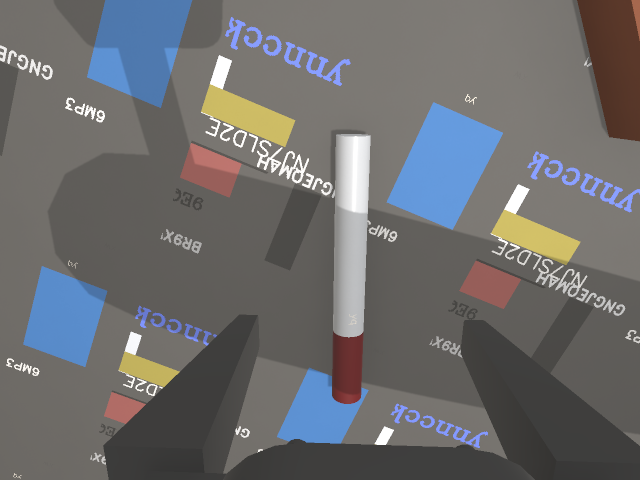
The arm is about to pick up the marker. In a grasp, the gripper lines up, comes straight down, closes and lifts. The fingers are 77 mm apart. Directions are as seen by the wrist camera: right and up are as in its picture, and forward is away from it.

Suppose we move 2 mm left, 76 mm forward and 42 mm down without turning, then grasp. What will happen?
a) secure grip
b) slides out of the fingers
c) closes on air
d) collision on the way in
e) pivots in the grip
a
